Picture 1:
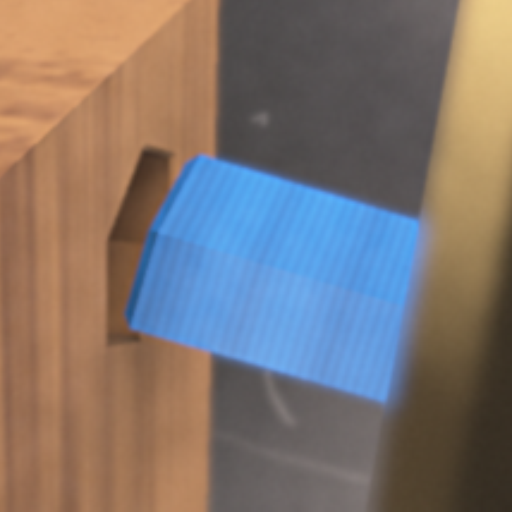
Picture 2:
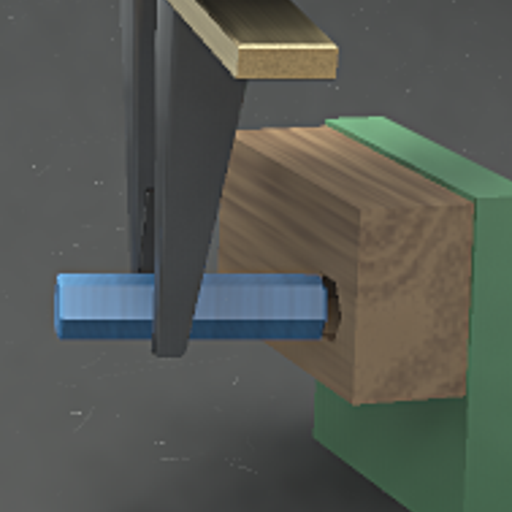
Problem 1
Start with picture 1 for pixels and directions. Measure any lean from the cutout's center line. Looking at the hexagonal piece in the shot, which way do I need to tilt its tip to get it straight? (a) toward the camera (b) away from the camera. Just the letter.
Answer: b
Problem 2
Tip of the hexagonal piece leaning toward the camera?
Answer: Yes
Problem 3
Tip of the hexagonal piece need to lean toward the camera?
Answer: No
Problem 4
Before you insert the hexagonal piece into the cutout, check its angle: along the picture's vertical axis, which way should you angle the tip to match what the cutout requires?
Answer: Down
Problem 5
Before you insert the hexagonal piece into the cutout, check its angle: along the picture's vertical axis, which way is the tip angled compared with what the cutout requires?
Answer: Up
